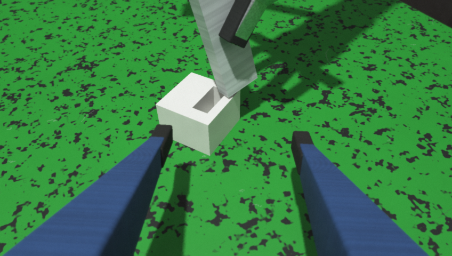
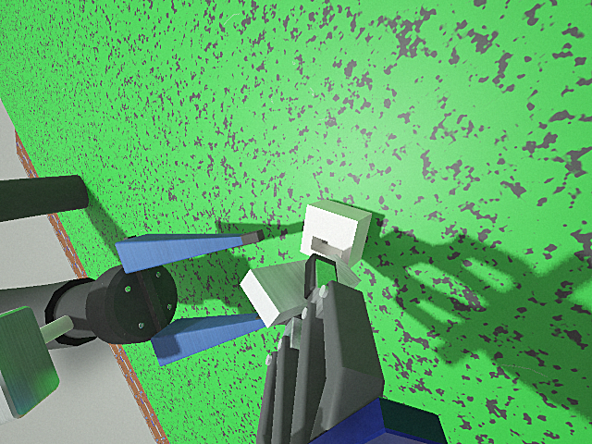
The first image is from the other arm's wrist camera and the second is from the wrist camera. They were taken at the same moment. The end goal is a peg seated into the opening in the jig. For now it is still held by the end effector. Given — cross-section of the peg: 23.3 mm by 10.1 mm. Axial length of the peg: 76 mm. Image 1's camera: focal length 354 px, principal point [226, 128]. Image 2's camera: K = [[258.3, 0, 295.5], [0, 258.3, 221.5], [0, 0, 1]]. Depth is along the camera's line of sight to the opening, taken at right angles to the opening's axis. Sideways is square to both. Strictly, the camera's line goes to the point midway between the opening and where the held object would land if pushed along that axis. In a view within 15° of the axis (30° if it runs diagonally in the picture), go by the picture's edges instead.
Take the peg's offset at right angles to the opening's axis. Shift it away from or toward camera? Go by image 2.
Away
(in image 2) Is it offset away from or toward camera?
Toward
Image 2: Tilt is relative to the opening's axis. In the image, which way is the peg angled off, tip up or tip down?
Tip down
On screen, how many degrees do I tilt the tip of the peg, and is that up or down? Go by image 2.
12°, up
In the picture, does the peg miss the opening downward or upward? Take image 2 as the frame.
It misses downward in the picture.
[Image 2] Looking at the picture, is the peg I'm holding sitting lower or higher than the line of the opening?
lower
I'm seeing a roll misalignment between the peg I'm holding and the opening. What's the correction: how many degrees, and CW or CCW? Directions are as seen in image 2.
22° CCW
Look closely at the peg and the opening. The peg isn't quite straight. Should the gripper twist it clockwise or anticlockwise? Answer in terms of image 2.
anticlockwise
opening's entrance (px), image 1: [210, 99]
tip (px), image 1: [238, 84]
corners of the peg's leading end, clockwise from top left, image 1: [218, 91], [247, 72], [257, 77], [228, 97]
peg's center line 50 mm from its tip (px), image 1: [217, 8]
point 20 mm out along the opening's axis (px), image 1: [209, 71]
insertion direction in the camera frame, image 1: [0.01, 0.72, 0.69]
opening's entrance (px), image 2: [326, 248]
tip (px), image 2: [344, 272]
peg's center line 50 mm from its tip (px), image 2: [296, 286]
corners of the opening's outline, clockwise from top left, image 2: [312, 235], [343, 247], [340, 262], [310, 249]
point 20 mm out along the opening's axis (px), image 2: [310, 258]
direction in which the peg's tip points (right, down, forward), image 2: [0.62, 0.01, 0.78]
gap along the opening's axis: 2.9 mm
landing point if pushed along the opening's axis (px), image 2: [346, 270]
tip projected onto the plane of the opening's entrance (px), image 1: [238, 88]
